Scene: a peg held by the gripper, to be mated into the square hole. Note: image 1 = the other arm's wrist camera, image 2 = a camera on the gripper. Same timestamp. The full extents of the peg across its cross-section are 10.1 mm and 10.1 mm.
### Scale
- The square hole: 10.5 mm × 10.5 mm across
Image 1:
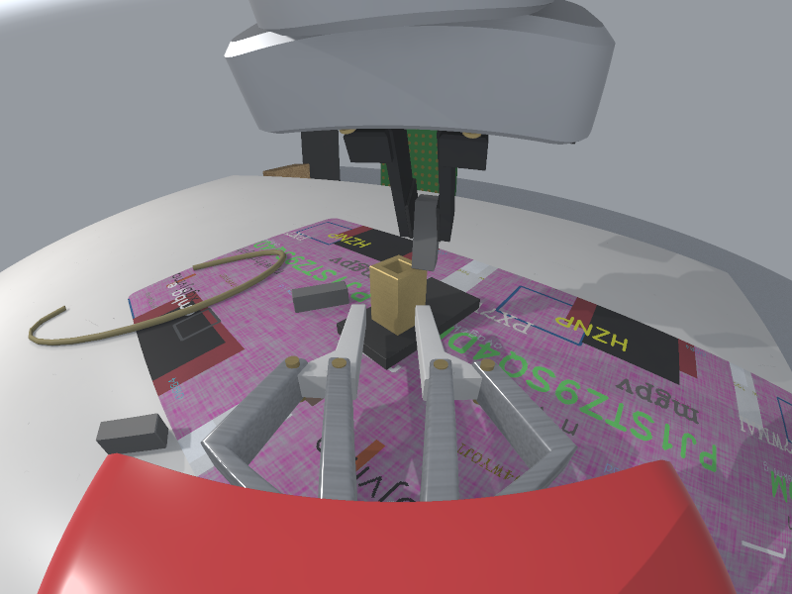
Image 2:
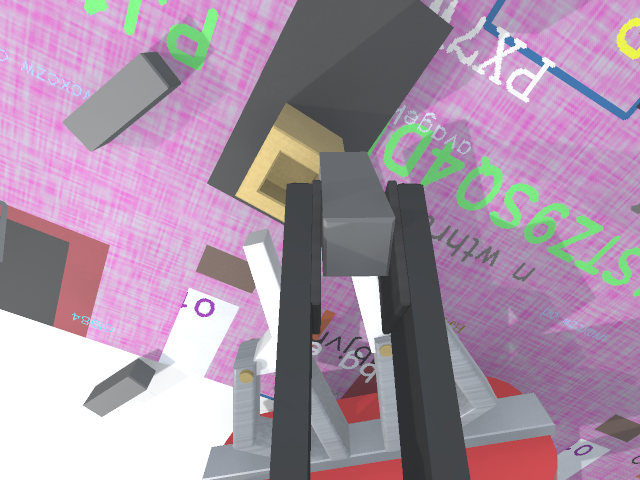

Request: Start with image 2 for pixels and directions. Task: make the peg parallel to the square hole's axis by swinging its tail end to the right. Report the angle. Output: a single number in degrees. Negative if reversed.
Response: -2
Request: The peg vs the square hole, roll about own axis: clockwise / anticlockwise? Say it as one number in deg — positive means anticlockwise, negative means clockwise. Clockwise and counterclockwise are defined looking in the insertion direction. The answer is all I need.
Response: 32
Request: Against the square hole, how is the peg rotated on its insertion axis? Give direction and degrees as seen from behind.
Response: Anticlockwise 32°
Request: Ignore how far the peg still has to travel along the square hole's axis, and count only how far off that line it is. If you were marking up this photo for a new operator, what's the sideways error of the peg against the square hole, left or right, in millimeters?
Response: Right, 11 mm
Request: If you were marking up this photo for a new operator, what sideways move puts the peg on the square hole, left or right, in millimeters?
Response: Left, 11 mm
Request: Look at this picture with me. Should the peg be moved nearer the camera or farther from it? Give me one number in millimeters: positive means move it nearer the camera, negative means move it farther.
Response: -3 mm
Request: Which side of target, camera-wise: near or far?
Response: Near.
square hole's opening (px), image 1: [398, 266]
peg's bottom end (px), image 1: [424, 265]
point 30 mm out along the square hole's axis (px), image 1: [398, 201]
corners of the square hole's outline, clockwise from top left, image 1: [382, 265], [398, 259], [414, 266], [398, 273]
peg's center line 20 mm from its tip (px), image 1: [427, 224]
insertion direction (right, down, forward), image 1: [0.00, 0.86, 0.51]
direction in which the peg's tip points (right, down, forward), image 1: [-0.03, 0.84, 0.54]
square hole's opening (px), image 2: [290, 184]
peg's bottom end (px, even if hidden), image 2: [342, 173]
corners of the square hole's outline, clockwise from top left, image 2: [281, 152], [322, 177], [298, 213], [258, 191]
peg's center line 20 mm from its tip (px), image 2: [350, 213]
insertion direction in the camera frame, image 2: [0.01, -0.49, 0.87]
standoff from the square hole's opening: 0 mm
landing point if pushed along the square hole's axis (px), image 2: [341, 173]
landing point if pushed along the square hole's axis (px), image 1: [424, 266]
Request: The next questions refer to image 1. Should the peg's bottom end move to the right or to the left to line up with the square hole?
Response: left
